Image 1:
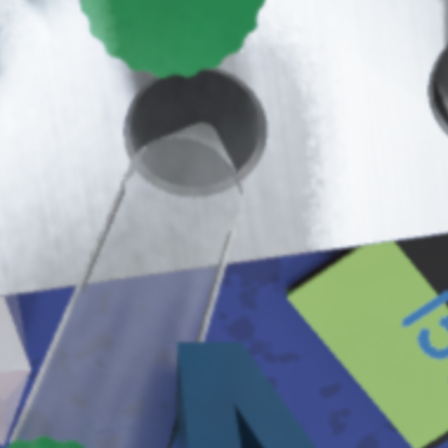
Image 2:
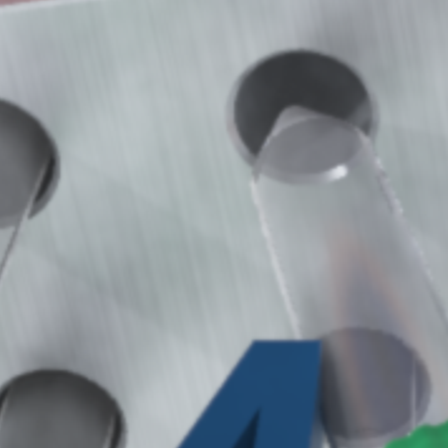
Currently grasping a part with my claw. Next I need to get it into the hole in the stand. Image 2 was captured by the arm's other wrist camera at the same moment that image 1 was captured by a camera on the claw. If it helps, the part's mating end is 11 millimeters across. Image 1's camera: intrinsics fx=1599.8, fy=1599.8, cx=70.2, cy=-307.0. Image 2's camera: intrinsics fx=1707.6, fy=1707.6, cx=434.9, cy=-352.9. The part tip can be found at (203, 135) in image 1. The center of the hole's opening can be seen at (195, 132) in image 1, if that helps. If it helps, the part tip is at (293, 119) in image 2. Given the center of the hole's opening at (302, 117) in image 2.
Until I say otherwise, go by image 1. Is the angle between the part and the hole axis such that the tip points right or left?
Right

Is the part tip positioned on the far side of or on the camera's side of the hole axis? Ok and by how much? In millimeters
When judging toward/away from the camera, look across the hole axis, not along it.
0 mm
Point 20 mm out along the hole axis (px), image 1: (213, 249)
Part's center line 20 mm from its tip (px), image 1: (160, 256)
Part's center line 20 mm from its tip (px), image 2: (339, 242)
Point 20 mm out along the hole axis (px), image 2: (283, 253)
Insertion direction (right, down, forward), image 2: [0.00, -0.27, 0.96]
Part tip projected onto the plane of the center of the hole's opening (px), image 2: (293, 116)
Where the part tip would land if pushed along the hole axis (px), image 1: (203, 133)

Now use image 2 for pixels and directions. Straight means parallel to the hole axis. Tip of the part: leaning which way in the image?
Left

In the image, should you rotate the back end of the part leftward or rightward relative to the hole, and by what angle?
Leftward, 15°
